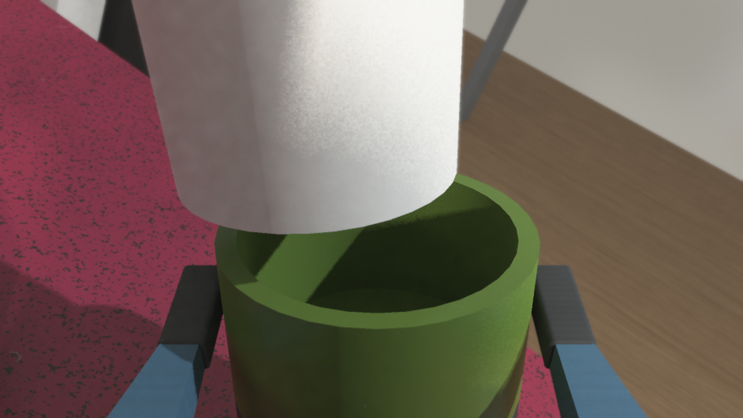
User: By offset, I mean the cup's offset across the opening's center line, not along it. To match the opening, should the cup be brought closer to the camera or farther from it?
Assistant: Closer
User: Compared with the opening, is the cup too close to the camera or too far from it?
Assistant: Too far
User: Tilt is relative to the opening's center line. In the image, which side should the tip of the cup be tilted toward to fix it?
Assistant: Left
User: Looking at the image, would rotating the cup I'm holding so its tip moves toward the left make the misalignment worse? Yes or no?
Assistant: No
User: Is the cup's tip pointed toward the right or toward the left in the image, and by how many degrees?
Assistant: Toward the right, 3°
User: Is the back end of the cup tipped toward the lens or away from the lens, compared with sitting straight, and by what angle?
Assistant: Away from the lens, 3°
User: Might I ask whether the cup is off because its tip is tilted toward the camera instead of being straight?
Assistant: Yes
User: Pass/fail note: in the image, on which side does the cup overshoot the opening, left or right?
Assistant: Left
